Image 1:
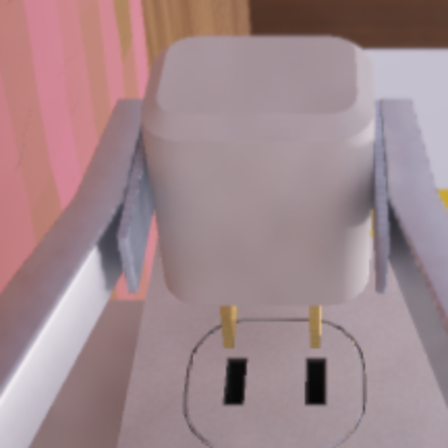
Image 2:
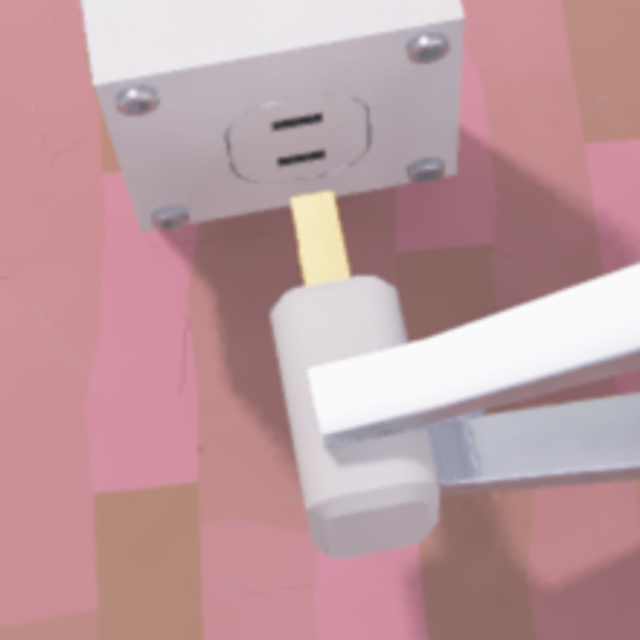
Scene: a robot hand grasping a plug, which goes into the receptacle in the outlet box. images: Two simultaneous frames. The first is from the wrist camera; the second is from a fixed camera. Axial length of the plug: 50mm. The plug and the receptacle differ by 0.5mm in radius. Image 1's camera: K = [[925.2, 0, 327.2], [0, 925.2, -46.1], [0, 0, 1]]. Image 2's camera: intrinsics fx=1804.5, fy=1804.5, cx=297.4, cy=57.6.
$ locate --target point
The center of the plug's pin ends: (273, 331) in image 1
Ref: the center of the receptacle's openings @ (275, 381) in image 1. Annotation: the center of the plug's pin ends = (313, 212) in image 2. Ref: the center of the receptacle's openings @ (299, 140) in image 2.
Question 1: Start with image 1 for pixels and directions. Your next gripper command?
It's lined up and straight, so slide it straight in.
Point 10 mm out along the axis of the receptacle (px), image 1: (273, 342)
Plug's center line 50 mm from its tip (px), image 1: (259, 76)
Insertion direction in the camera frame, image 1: [0.00, 0.84, 0.54]
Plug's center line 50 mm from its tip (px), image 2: (376, 528)
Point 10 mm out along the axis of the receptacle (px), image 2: (310, 196)
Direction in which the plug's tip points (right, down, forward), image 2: [-0.17, -0.85, 0.49]
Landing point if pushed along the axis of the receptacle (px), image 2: (299, 140)
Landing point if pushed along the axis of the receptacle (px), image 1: (275, 381)
